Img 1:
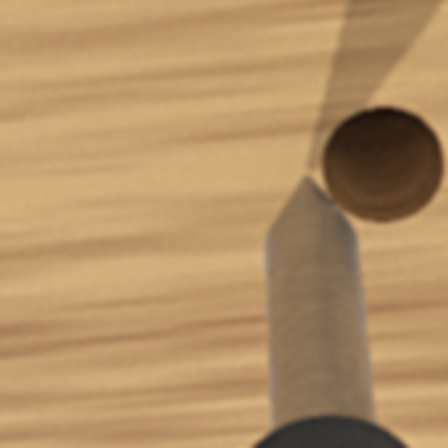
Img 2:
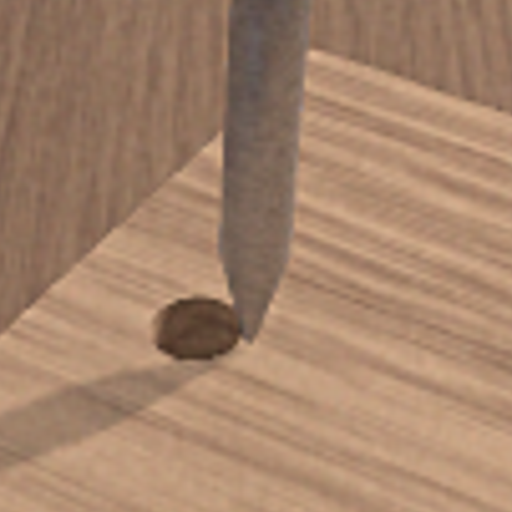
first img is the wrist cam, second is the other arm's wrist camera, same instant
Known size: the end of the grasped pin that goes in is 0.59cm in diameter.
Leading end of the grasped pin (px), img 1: x=307, y=181
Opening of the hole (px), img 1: x=383, y=164
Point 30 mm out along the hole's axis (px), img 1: x=418, y=340
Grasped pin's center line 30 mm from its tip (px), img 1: x=324, y=432
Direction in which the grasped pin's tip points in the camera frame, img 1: [-0.03, -0.44, 0.90]
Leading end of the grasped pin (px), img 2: x=248, y=340
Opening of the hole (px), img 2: x=197, y=328
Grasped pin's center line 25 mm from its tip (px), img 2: x=266, y=71
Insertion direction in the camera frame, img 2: [-0.02, 0.69, 0.72]
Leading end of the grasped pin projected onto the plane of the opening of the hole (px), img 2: x=249, y=346
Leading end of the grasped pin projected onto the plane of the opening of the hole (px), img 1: x=306, y=178
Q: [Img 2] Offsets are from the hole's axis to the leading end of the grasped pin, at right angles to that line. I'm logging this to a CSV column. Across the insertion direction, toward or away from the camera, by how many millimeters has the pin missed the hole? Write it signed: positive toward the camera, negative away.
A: 2.6
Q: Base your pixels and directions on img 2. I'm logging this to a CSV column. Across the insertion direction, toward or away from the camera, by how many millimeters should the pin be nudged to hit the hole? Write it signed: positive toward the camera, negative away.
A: -2.6
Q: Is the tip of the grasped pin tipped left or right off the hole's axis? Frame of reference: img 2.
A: Left
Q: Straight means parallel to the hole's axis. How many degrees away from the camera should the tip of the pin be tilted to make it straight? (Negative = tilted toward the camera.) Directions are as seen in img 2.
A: 6°
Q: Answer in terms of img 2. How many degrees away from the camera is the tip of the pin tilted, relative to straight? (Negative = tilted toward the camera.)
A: -6°
